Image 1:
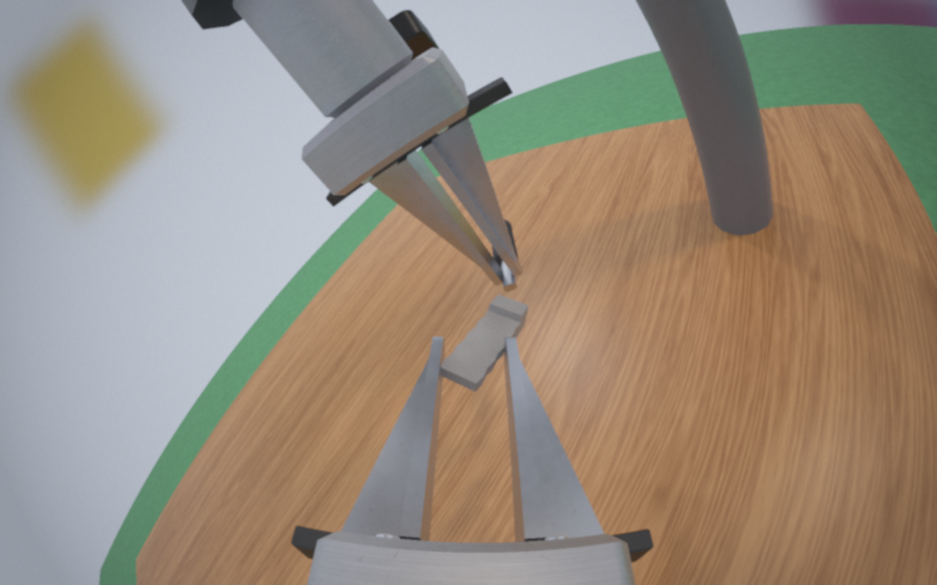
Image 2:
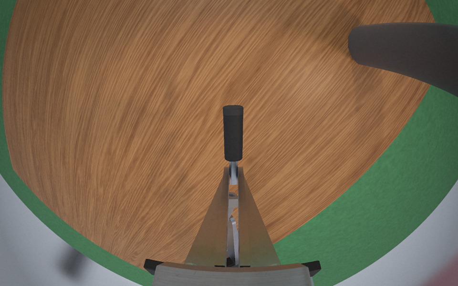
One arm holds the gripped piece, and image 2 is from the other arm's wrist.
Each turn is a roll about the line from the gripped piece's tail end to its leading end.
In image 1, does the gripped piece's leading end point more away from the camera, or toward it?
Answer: Away
